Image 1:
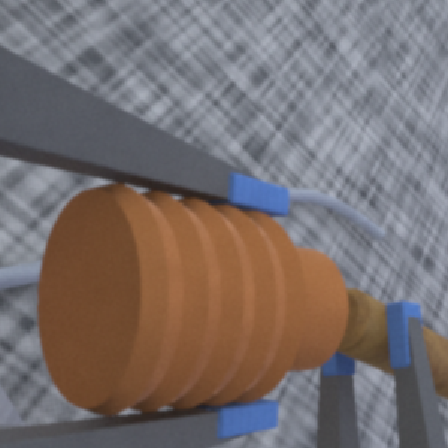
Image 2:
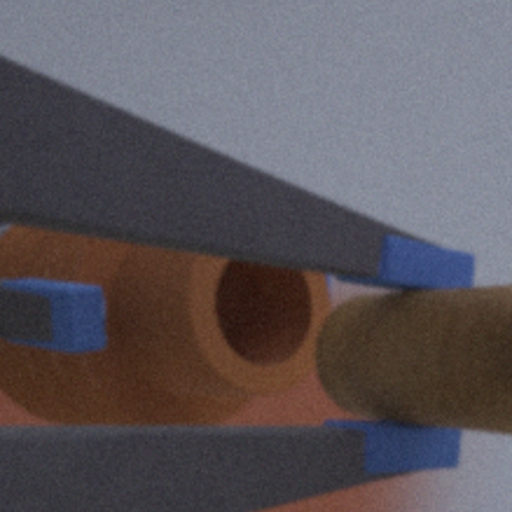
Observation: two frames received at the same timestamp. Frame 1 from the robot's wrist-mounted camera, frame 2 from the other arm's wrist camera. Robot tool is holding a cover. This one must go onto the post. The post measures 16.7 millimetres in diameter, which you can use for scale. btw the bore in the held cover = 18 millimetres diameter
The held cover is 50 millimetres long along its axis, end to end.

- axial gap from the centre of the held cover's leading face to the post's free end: 19.2 mm
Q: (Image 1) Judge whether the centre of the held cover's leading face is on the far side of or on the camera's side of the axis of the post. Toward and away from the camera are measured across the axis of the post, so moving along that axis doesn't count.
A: camera's side
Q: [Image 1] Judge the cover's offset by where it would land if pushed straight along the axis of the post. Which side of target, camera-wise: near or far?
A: Near.
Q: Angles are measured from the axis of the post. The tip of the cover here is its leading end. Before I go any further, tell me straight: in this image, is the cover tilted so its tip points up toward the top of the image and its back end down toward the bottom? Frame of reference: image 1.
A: Yes
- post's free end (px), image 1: (338, 316)
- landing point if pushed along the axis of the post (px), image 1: (357, 335)
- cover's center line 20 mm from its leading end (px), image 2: (180, 310)
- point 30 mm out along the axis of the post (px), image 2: (270, 352)
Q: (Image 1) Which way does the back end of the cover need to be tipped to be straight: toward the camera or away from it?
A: The back end needs to be tipped away from the camera.
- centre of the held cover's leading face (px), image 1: (303, 309)
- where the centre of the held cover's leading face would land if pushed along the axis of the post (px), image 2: (327, 302)
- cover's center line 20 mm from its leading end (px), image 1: (230, 305)
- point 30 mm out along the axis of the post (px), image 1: (250, 272)
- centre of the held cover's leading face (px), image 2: (265, 305)
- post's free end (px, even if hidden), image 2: (364, 355)
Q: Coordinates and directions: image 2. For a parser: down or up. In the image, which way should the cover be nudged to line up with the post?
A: down
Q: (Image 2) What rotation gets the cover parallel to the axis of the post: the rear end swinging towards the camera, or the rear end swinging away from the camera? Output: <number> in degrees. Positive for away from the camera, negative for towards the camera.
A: 16.8
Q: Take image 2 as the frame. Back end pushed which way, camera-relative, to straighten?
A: Away from the camera.
